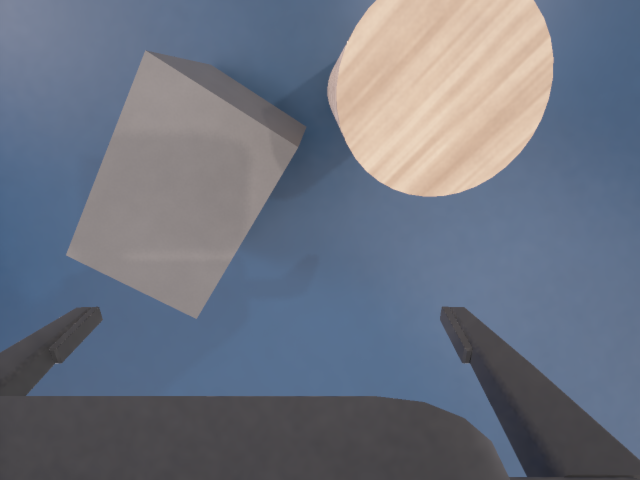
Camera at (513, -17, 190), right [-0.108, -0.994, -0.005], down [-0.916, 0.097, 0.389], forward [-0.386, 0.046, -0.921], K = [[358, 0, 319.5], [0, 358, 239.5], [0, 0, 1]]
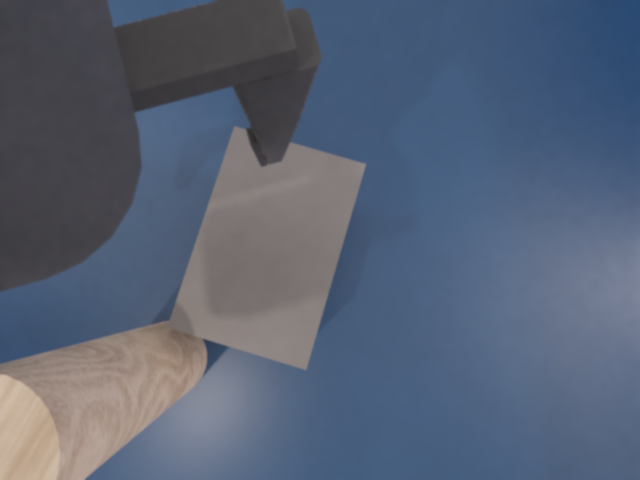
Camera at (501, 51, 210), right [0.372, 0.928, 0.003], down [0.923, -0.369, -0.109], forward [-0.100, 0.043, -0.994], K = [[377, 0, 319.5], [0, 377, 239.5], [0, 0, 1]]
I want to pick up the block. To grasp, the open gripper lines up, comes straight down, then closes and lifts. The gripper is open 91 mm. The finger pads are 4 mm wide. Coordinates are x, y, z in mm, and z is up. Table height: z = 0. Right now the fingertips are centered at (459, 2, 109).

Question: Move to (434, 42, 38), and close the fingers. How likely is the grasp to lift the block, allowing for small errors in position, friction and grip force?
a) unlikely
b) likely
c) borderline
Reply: a

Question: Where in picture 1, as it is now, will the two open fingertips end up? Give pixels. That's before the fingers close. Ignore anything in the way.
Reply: (122, 279) and (310, 279)

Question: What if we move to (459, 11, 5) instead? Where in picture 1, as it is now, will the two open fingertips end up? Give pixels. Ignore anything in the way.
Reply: (195, 202) and (364, 202)

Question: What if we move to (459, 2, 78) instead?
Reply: (152, 261) and (413, 261)

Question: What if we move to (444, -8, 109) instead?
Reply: (155, 352) and (476, 352)

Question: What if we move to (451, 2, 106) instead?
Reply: (117, 332) and (436, 331)

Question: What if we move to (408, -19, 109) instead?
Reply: (220, 440) and (503, 441)

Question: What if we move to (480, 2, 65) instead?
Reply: (151, 194) and (404, 194)

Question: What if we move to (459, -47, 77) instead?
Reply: (291, 247) and (556, 247)

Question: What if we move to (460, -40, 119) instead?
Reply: (249, 316) and (634, 316)
